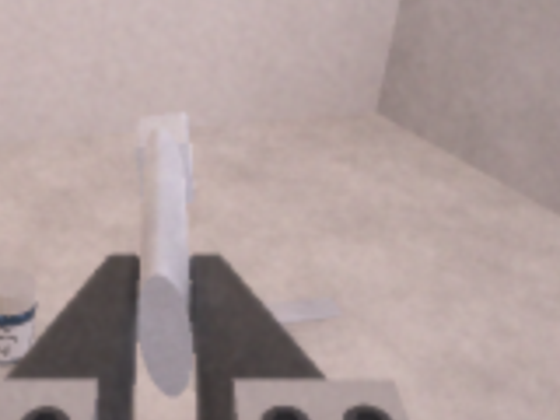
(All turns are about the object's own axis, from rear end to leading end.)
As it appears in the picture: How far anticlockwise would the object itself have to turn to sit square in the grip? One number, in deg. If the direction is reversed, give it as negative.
-7

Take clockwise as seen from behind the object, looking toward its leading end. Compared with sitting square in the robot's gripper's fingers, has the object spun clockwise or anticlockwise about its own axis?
anticlockwise

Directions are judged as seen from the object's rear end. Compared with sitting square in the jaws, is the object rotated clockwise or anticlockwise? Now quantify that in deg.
7 degrees anticlockwise
